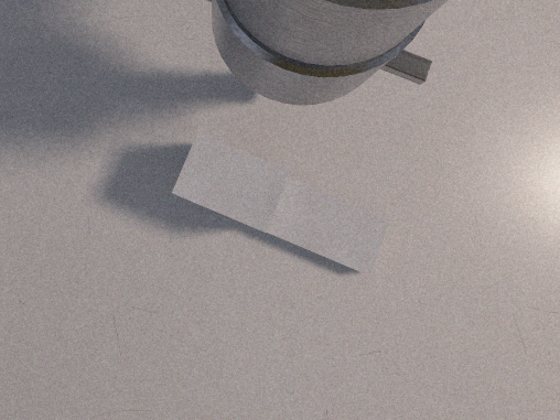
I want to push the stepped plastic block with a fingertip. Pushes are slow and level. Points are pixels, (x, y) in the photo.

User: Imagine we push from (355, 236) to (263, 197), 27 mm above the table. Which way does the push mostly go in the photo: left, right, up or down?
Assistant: left

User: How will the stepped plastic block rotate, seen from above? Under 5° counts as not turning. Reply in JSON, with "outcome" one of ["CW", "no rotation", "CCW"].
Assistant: {"outcome": "no rotation"}
